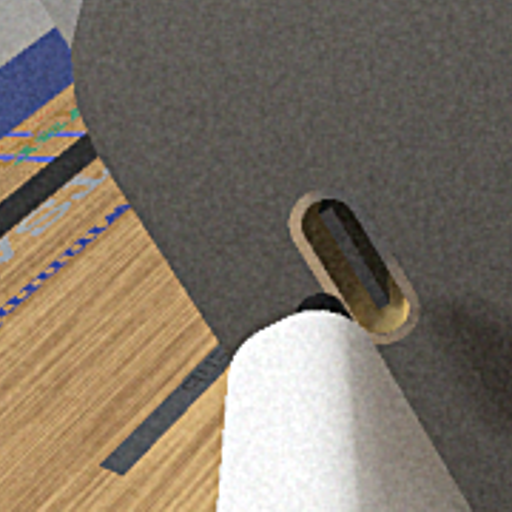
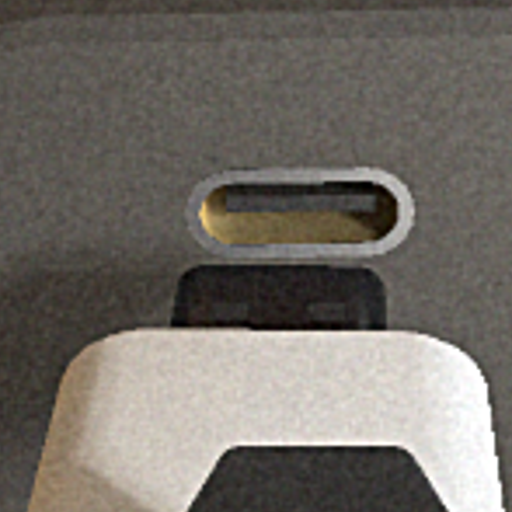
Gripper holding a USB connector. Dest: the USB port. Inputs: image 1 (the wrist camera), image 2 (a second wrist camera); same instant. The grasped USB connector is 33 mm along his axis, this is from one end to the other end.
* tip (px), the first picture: [349, 360]
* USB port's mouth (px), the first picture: [355, 266]
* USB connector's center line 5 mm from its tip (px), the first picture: [354, 424]
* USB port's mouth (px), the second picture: [300, 212]
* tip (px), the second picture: [280, 289]
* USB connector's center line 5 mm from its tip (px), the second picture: [276, 369]
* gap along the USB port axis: 7.3 mm
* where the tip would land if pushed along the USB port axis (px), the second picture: [285, 197]
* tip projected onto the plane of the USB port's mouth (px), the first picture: [348, 282]
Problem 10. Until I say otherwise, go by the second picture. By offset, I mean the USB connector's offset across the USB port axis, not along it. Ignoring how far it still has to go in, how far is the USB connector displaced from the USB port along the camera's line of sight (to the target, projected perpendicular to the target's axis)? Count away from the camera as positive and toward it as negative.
-0.7 mm
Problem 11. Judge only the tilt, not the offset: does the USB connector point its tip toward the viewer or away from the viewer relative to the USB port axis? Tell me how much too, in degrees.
2 degrees toward
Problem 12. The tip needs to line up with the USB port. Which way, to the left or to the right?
right
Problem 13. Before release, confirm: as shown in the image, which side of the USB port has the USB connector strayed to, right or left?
Left
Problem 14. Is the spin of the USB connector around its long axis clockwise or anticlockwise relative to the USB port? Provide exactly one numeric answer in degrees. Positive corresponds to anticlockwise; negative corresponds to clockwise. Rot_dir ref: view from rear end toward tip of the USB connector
-1
